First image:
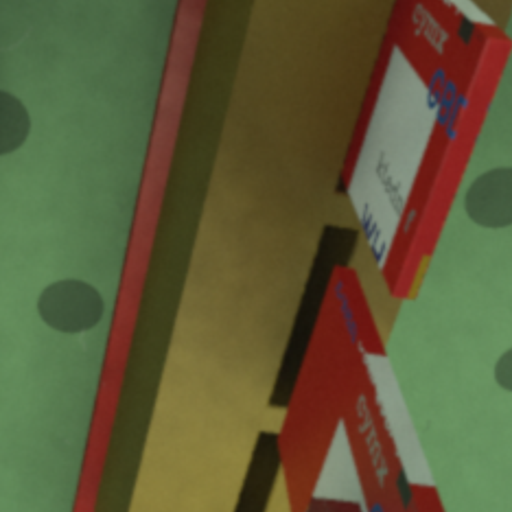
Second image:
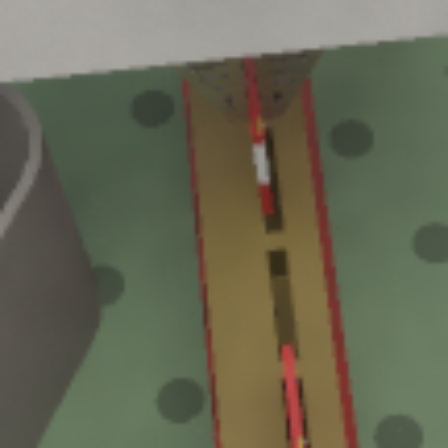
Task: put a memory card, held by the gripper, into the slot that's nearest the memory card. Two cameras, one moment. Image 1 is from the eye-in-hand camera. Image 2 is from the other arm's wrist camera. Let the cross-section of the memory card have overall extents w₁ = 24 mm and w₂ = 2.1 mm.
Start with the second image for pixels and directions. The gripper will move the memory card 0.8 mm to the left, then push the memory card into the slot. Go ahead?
No. That move goes the wrong way. Shift the memory card 0.8 mm to the right. Then push it straight in.
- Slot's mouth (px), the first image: (311, 323)
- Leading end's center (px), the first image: (313, 357)
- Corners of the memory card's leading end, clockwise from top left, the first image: (334, 264), (354, 267), (295, 440), (277, 438)
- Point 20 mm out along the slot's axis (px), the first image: (348, 458)
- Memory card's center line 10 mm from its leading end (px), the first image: (331, 426)
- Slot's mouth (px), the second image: (268, 179)
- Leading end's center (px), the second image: (262, 165)
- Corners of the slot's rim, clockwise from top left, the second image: (254, 130), (271, 128), (283, 230), (265, 232)
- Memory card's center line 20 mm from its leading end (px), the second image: (256, 115)
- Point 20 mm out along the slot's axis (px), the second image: (262, 131)
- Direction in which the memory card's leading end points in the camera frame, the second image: [0.00, 0.44, 0.90]
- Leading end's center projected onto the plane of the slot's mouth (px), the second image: (264, 179)
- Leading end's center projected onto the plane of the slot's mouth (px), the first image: (304, 321)
